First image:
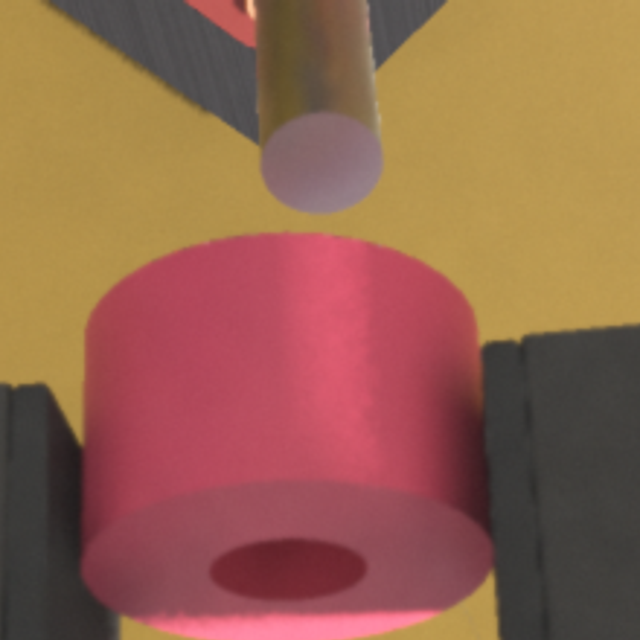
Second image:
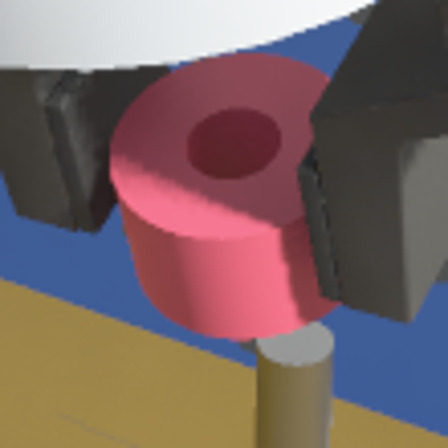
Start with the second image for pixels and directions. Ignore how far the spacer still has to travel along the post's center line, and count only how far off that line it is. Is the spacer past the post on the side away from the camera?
No

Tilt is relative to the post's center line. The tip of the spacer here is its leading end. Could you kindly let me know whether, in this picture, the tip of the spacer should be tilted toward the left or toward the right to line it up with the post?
The tip should be tilted toward the left.

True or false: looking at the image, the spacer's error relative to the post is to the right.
False

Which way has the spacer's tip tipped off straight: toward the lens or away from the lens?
Away from the lens, by 13°.

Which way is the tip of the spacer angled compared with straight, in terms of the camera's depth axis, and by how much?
Away from the camera, 13°

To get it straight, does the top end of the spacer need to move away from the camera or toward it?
Away
